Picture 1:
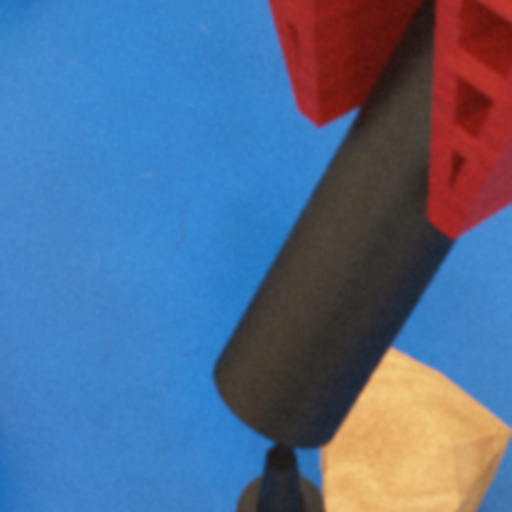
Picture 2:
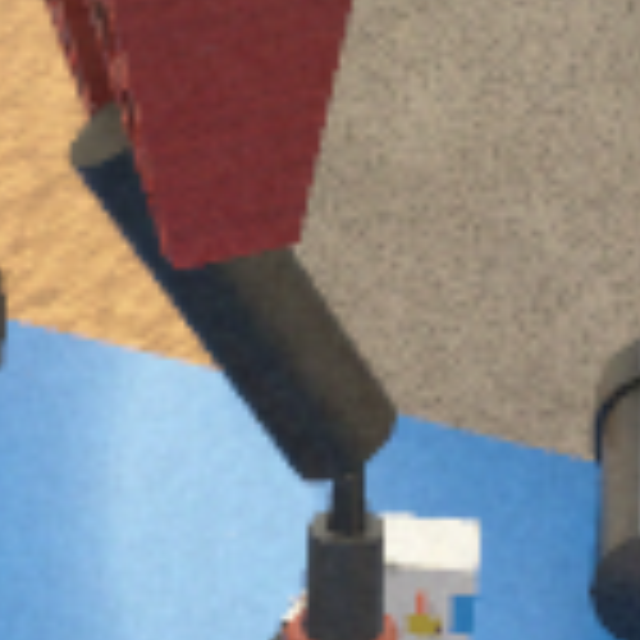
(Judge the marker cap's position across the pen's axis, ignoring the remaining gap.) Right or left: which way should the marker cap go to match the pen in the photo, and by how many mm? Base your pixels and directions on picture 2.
Right, 0.6 mm

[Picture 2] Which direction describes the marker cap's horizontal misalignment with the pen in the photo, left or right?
Left

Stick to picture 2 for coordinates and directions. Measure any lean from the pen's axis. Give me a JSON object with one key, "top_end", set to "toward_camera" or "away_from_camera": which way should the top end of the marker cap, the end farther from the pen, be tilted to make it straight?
{"top_end": "away_from_camera"}

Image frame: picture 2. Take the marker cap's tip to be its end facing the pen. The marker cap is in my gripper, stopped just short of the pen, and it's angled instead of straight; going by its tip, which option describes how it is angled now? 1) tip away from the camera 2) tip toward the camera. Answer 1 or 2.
1

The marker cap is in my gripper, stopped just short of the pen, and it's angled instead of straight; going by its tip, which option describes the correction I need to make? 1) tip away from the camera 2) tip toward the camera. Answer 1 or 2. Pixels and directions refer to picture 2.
2

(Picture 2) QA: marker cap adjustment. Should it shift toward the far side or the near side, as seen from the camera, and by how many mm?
Far side, 4.6 mm

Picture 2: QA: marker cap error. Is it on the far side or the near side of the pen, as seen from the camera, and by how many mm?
Near side, 4.6 mm

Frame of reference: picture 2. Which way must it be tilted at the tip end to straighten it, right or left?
left
